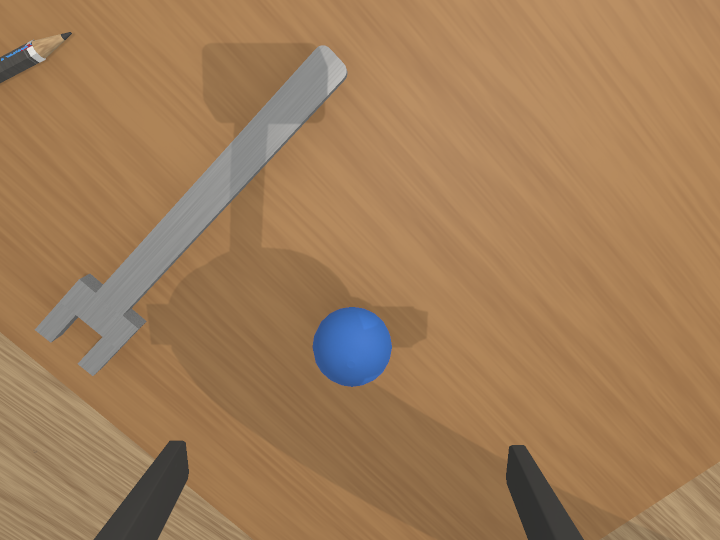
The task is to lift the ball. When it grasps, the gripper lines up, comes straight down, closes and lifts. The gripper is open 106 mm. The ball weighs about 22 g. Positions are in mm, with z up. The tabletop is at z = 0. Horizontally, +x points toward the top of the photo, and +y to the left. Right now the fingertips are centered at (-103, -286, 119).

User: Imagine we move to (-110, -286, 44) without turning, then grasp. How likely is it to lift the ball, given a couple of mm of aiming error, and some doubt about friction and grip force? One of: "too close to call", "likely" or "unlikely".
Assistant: unlikely

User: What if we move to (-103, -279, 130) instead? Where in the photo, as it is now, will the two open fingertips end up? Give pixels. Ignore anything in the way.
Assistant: (151, 481) and (494, 486)

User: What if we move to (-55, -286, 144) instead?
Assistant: (133, 362) and (551, 367)
